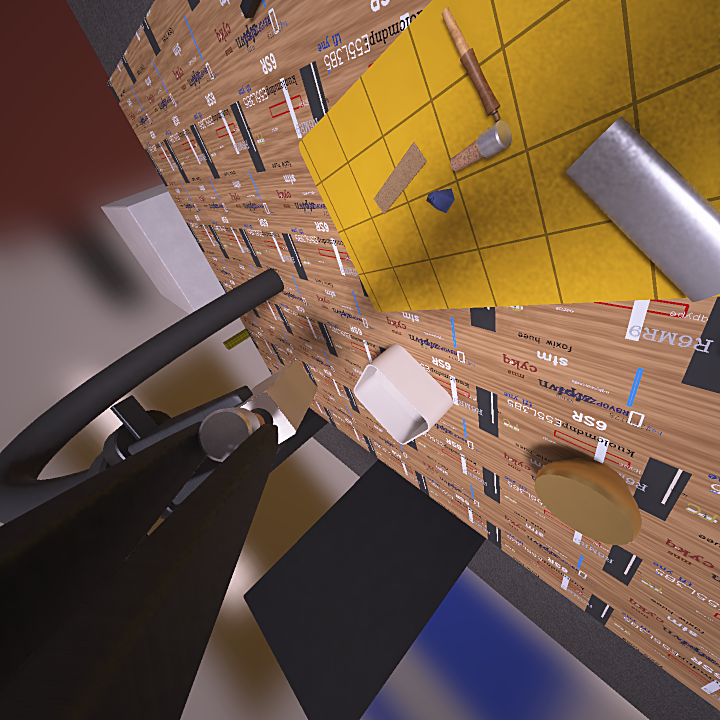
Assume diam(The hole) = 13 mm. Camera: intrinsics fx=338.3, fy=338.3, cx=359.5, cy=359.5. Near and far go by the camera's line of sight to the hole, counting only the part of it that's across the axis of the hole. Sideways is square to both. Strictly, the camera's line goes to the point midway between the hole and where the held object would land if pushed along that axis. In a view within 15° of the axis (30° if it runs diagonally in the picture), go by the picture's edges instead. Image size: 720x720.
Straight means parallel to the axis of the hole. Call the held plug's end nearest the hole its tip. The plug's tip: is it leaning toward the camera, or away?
away
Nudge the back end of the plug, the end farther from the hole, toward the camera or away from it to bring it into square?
Away from it
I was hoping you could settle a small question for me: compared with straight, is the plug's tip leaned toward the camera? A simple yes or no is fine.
No
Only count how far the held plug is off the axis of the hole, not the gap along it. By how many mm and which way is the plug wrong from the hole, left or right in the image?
1 mm left
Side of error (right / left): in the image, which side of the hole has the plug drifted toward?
Left
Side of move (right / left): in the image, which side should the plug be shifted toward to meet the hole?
Right
